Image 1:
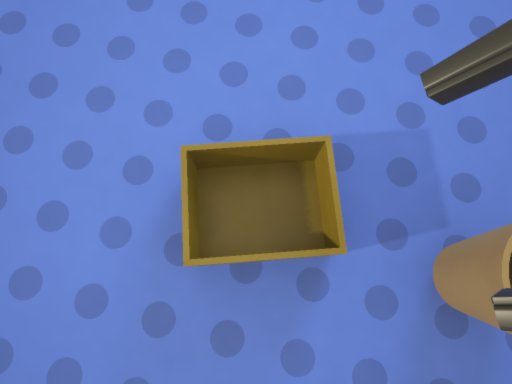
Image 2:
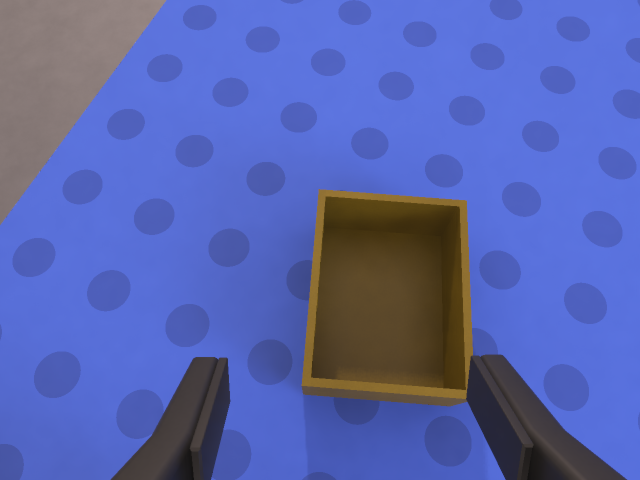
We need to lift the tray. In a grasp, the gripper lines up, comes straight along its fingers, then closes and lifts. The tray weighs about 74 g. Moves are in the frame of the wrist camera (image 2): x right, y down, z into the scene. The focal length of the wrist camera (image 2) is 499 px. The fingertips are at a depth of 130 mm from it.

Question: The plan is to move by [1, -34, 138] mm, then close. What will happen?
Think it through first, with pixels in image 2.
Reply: Open fingertips: [278, 244] and [393, 244]
Their height above the table: 36 mm
Way in: clear.
The fingers overlap it by 17 mm from their tips.
Width at the pads: 6 mm
Once gripped, the pads press on it head-on.
Weight: about 74 g
Center of mass: [383, 300]
The pads can hold that.
Answer: It's held firmly, and lifts cleanly.

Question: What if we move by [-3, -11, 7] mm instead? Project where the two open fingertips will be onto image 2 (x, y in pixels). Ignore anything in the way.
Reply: [223, 332] and [450, 331]

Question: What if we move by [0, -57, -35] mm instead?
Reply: [196, 130] and [521, 131]
